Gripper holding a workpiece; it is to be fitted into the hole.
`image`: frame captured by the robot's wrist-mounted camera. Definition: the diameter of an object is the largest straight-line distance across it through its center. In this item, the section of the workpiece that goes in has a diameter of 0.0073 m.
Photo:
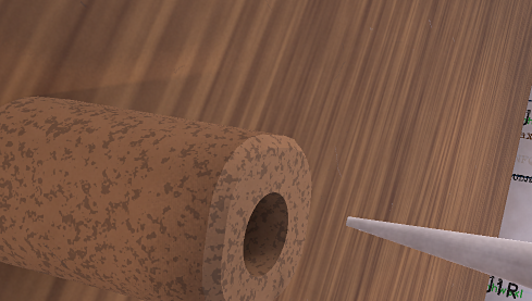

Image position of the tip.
(347, 221)

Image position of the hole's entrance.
(267, 234)

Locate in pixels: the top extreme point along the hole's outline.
(277, 192)

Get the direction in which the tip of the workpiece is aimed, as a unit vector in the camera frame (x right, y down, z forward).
[-0.97, -0.22, 0.12]

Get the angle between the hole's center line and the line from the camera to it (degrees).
62.2

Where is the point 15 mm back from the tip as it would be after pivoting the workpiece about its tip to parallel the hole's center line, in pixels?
(439, 239)

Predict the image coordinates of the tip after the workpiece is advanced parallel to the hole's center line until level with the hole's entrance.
(303, 212)

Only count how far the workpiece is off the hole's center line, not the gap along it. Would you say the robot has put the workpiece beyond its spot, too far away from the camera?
Yes

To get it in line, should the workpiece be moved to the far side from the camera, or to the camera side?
To the camera side, 10 mm.

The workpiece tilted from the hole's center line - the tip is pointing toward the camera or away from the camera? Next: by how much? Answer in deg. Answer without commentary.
9.3° toward

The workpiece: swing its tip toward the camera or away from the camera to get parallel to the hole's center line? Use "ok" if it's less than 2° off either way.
away

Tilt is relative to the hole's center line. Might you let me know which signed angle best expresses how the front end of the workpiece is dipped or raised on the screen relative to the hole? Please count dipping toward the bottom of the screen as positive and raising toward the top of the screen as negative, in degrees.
-1.7°
